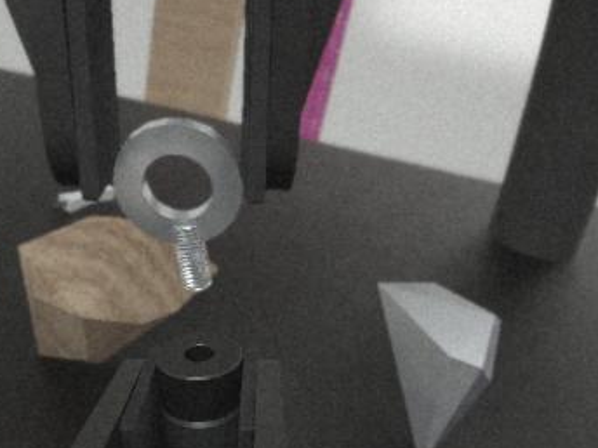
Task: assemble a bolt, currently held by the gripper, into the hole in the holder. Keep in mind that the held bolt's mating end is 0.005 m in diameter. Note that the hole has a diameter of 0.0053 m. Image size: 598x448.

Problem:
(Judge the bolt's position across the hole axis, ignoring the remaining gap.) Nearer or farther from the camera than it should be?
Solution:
farther

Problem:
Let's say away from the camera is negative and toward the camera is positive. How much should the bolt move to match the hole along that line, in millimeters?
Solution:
+1.4 mm

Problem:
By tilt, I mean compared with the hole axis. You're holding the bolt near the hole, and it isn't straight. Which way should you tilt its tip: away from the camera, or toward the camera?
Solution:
toward

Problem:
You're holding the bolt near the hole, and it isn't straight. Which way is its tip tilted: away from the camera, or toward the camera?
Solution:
away

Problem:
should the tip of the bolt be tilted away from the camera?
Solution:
no

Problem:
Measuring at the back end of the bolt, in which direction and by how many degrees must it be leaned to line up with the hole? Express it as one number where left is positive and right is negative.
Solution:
-6°
